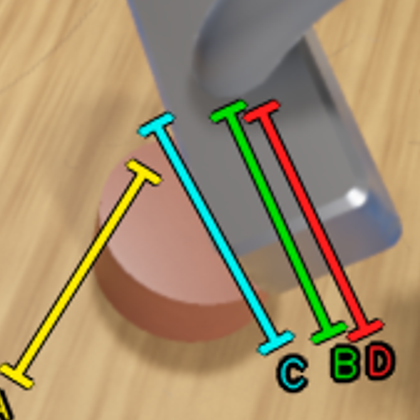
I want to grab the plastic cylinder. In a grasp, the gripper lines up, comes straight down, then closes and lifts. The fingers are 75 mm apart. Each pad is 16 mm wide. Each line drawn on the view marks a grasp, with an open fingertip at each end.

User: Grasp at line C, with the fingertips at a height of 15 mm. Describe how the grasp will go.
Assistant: It's held firmly, and lifts cleanly.
